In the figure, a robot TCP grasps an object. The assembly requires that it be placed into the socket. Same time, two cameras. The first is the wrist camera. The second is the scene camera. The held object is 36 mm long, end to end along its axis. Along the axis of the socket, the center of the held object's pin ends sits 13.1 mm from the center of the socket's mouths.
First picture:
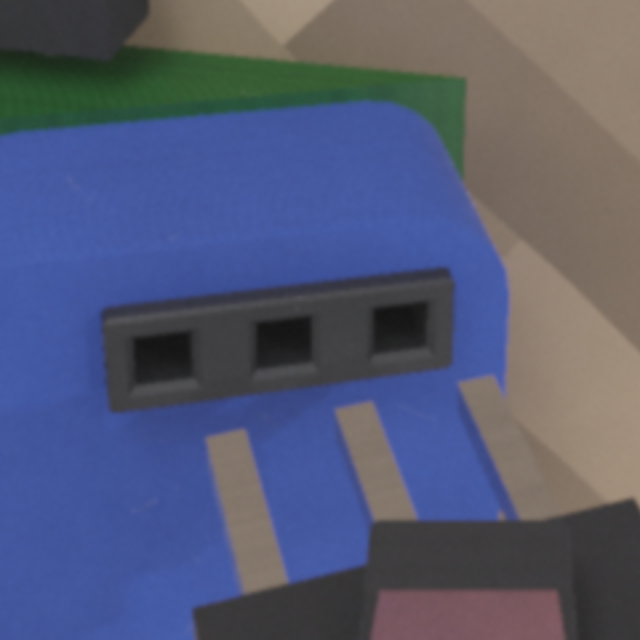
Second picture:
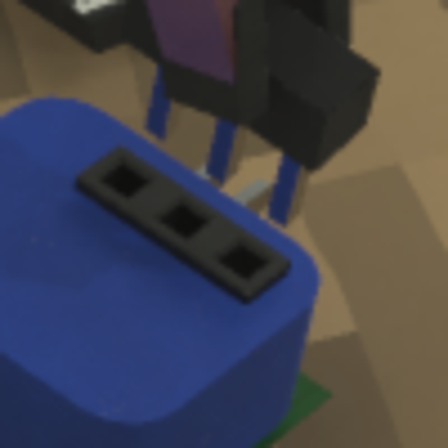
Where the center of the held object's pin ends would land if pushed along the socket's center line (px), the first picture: [330, 338]
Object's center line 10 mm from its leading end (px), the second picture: [231, 131]
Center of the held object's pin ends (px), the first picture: [353, 419]
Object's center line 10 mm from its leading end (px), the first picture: [382, 498]
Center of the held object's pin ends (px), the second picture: [221, 172]
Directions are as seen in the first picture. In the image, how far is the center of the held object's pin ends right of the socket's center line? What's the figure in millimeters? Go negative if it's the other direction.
5
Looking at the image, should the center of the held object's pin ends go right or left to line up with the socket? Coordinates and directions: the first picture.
Left
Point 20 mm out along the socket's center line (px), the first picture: [317, 479]
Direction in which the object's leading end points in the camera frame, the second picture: [-0.27, 0.63, 0.73]
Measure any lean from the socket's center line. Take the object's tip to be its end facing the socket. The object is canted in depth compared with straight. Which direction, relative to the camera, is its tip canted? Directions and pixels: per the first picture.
Toward the camera
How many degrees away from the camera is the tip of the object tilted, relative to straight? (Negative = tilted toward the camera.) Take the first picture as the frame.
-6.8°
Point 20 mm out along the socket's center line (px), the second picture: [203, 125]
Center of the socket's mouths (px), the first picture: [285, 347]
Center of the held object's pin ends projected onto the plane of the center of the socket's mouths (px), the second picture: [208, 232]
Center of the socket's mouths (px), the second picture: [184, 217]
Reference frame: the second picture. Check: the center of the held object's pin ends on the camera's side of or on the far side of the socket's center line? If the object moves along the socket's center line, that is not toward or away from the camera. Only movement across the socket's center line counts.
Camera's side
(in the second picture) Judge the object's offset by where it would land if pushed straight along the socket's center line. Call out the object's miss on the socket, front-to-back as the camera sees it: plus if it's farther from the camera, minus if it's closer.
-2 mm
